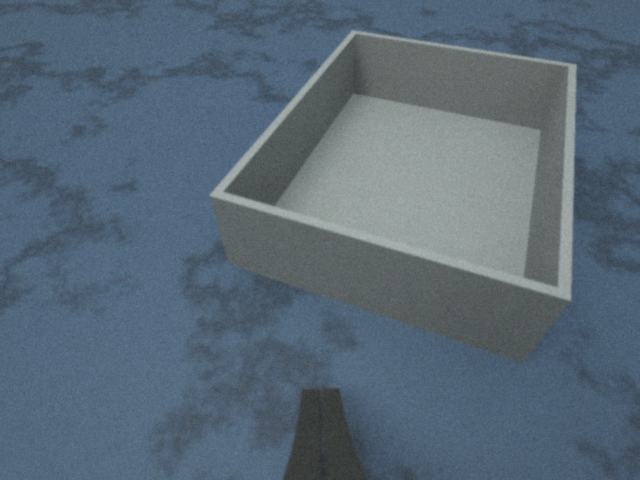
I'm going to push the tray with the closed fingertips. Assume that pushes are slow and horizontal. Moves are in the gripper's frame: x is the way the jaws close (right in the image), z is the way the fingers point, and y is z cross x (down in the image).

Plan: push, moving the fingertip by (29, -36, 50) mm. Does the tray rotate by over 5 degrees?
No
